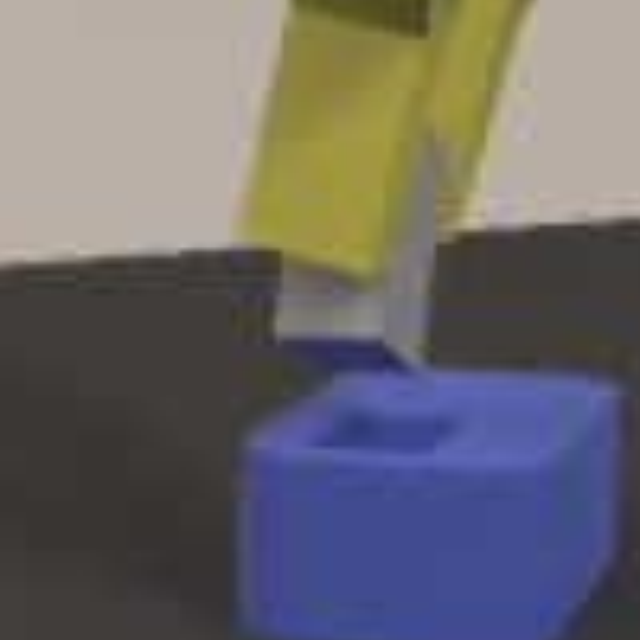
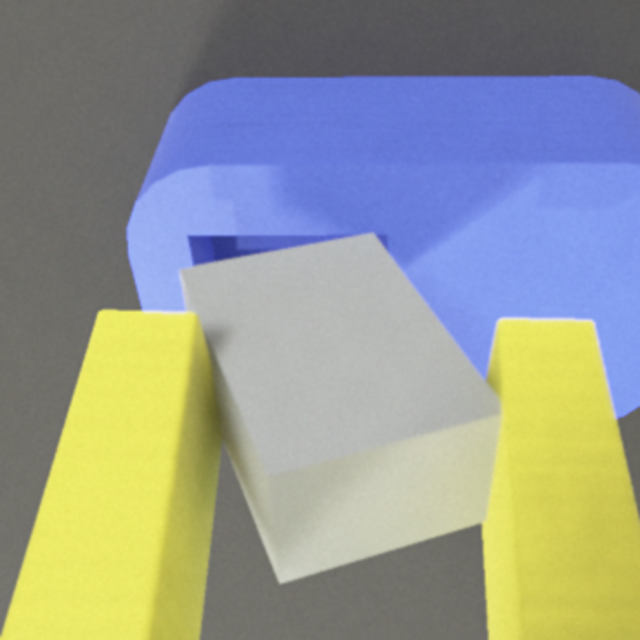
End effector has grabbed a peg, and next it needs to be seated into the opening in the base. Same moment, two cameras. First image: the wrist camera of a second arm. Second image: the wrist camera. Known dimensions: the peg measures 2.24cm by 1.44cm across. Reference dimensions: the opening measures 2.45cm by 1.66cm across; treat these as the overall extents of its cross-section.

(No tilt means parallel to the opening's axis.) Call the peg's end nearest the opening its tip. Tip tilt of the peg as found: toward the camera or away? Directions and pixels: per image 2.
As found, the tip is tilted 5° away from the camera.

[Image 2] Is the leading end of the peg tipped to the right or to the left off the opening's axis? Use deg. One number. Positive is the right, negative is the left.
-21

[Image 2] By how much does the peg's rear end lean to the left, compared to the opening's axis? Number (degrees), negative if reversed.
-21

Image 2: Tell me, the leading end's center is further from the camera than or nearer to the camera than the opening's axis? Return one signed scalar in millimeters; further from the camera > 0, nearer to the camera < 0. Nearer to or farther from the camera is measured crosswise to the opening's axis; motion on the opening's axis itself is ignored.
-5.3

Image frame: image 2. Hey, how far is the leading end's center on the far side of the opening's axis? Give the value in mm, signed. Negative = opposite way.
-5.3

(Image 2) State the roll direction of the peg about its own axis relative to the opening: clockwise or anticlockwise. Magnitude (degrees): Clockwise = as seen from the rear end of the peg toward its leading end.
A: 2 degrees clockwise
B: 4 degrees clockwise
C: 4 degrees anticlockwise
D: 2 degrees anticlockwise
A

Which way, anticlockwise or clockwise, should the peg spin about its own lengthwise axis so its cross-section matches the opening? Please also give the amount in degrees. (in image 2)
2 degrees anticlockwise

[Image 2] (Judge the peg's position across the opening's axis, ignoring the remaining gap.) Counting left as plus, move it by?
-1.0 mm

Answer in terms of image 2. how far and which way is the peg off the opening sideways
1.0 mm left
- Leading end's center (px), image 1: (349, 355)
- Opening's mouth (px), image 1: (386, 432)
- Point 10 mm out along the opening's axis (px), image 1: (388, 360)
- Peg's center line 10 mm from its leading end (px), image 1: (356, 284)
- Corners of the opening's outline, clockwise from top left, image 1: (302, 446), (350, 413), (467, 420), (426, 454)
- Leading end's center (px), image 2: (283, 304)
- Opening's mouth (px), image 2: (293, 291)
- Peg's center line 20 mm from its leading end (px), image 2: (342, 409)
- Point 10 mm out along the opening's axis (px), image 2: (287, 339)
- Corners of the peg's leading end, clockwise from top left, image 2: (178, 269), (373, 232), (372, 334), (196, 373)
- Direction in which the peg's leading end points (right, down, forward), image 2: [-0.39, -0.65, 0.65]
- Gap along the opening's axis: 10.5 mm
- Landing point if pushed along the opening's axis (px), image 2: (290, 255)
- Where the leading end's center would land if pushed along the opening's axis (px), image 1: (347, 430)
